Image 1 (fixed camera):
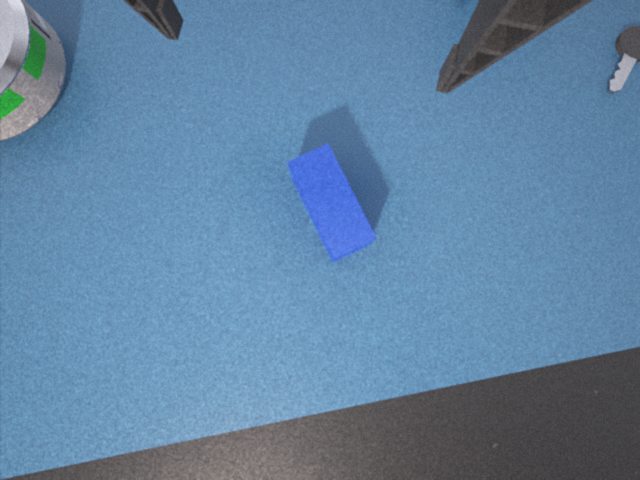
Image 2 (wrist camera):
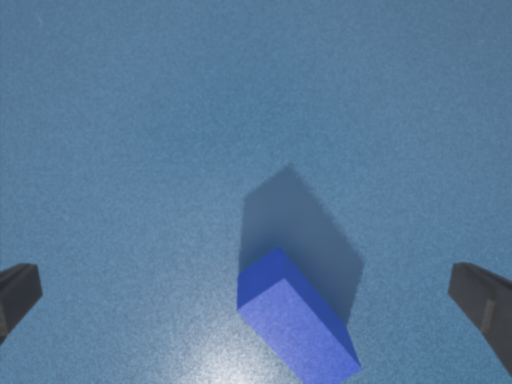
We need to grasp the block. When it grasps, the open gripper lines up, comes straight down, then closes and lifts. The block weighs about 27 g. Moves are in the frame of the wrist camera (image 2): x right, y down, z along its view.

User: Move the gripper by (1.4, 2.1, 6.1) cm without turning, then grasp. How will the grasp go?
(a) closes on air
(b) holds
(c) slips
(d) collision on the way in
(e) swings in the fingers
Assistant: b
